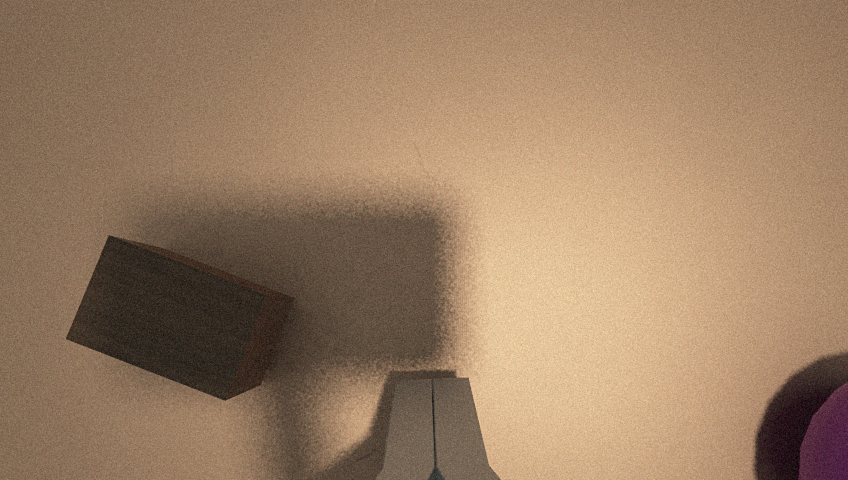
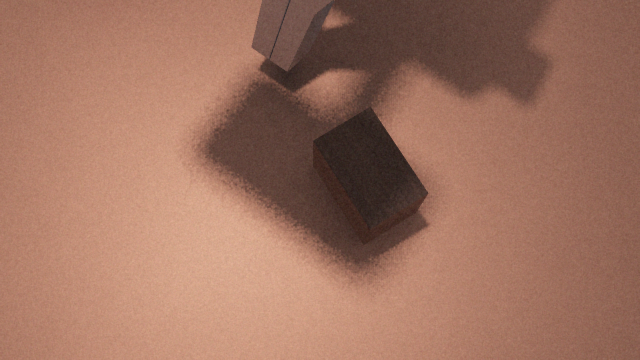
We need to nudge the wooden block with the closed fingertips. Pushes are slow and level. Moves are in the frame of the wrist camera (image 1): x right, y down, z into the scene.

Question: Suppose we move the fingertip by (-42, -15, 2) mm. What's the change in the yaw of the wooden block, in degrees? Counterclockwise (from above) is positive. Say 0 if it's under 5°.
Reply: 0

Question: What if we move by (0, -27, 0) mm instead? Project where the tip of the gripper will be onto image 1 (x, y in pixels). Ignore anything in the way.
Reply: (433, 291)

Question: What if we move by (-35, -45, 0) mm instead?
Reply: (283, 215)

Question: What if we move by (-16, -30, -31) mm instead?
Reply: (351, 284)
